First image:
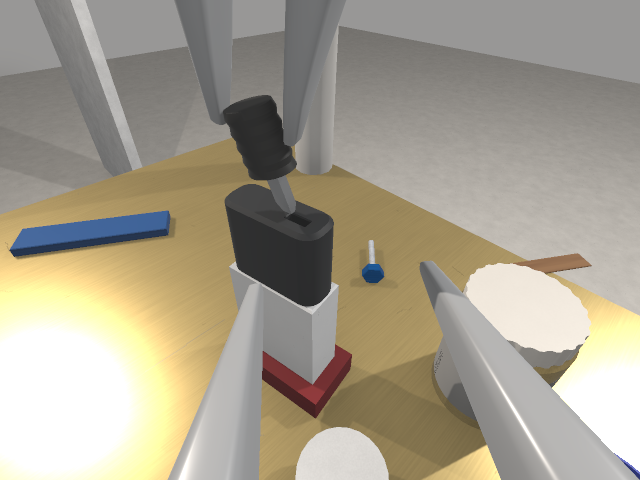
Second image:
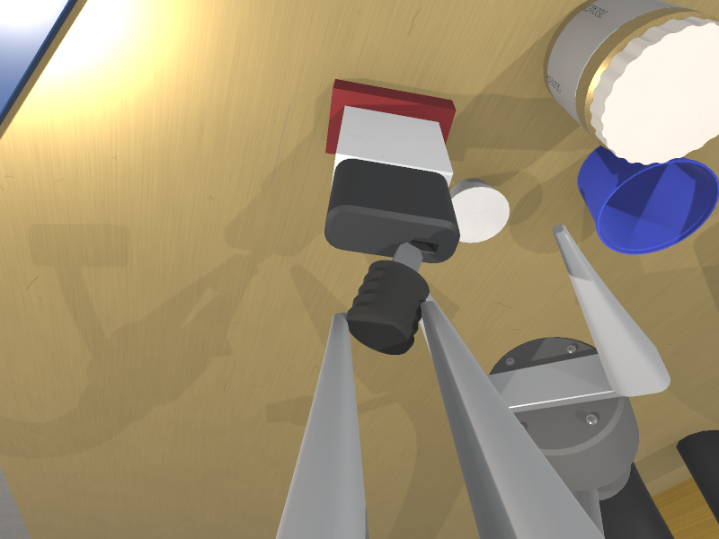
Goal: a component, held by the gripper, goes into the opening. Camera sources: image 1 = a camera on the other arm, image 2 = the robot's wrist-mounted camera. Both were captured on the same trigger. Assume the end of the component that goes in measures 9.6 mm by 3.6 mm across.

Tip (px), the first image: (289, 211)
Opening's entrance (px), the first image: (297, 219)
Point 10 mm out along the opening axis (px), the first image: (297, 198)
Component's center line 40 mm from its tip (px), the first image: (250, 112)
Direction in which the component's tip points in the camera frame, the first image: [0.28, 0.78, 0.56]
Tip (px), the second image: (412, 247)
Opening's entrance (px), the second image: (423, 247)
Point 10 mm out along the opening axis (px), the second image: (425, 263)
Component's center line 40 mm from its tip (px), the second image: (380, 327)
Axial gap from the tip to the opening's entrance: 1.9 mm
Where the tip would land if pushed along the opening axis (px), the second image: (411, 244)
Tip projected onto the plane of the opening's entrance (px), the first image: (289, 214)
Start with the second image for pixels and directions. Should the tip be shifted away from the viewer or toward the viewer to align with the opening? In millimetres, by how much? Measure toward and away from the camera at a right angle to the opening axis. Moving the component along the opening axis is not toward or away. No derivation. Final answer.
Away, 1.9 mm
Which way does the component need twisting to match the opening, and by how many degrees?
Counterclockwise, 14°
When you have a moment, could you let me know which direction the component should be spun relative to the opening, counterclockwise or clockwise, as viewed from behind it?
Counterclockwise
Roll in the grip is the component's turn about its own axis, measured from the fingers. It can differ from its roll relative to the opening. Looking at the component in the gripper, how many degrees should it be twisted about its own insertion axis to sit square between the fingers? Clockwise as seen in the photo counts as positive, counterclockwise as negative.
-28°
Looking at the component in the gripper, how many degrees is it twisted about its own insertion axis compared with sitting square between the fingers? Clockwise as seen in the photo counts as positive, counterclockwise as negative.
28°
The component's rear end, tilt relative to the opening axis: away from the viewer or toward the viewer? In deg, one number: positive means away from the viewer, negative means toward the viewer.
0
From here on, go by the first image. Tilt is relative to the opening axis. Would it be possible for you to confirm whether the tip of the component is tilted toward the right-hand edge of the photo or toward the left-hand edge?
It is tilted toward the right-hand edge.
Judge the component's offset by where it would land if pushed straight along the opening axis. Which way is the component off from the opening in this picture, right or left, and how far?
Left, 3.3 mm
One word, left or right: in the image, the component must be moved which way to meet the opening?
right
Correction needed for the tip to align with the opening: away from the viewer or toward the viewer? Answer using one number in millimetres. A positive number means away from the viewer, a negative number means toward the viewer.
-3.2
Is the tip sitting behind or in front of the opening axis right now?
Behind
